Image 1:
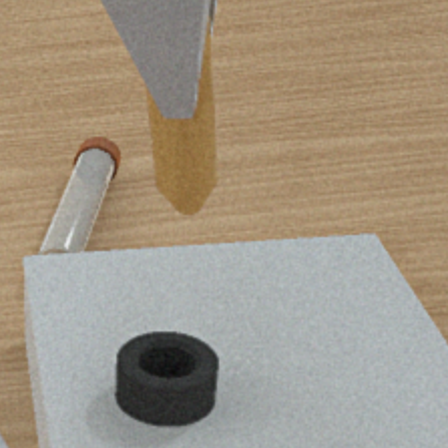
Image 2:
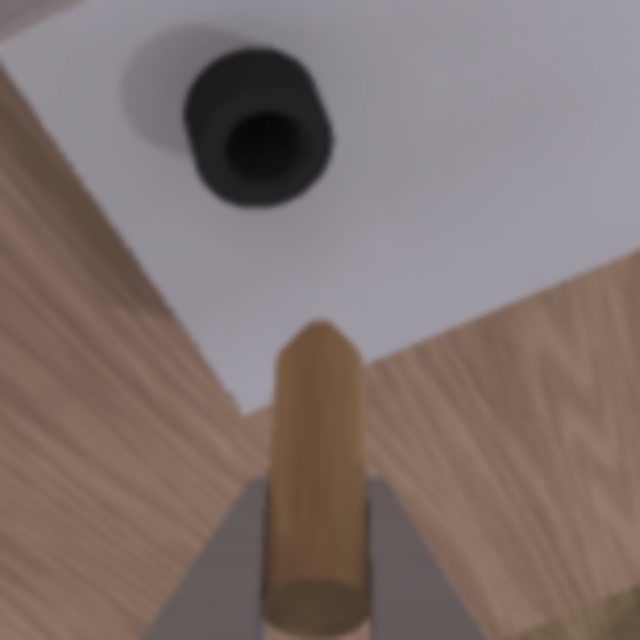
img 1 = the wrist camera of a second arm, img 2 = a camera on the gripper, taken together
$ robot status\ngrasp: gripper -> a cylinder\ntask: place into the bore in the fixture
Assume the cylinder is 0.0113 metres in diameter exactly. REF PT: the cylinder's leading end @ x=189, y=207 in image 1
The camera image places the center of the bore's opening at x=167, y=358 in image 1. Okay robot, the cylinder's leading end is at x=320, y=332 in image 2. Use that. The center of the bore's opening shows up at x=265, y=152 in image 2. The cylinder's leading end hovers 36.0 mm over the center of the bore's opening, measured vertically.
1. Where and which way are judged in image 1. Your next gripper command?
Swing the cylinder's tail end 7 deg right and 13 deg away from the camera, pivoting on its tip. Shift the cylinder 0.002 m left. Then guide it straight in.

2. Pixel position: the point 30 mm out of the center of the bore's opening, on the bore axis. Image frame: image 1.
x=175, y=233

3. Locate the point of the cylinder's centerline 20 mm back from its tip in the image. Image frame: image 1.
x=182, y=122

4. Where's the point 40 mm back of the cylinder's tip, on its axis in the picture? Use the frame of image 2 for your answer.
x=316, y=577

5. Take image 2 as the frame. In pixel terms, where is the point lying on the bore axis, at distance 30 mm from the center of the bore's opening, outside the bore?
x=310, y=289

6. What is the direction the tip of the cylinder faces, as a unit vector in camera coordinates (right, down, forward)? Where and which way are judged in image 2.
[0.00, -0.77, 0.64]

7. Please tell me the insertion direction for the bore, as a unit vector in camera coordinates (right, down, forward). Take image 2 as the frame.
[-0.23, -0.80, 0.55]

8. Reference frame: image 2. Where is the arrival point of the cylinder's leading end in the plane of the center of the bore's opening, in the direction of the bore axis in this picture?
x=265, y=164

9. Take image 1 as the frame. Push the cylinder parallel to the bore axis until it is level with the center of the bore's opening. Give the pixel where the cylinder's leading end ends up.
x=178, y=359
